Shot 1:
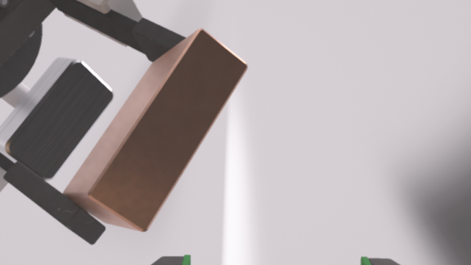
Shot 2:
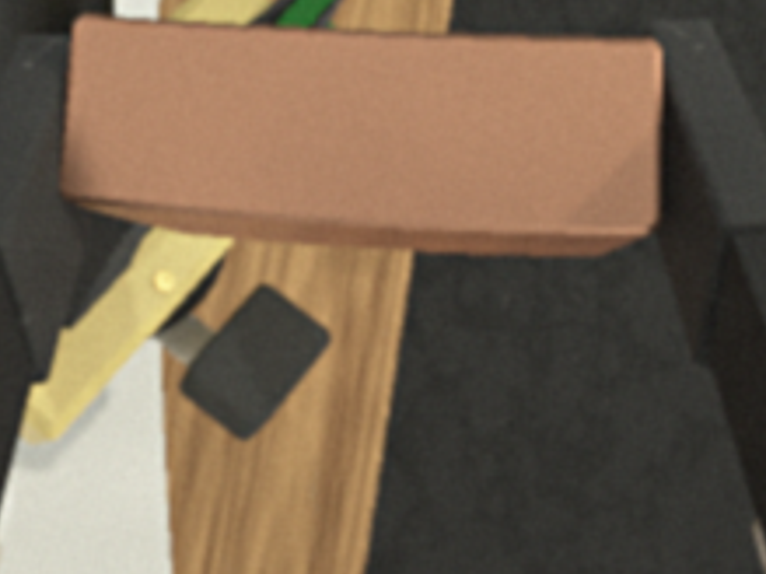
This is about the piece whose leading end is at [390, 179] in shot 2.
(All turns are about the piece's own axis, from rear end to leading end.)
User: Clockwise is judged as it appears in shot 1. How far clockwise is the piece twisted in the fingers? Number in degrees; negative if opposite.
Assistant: -5
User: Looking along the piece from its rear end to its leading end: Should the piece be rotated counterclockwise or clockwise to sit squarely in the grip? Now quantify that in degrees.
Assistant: counterclockwise, 5°
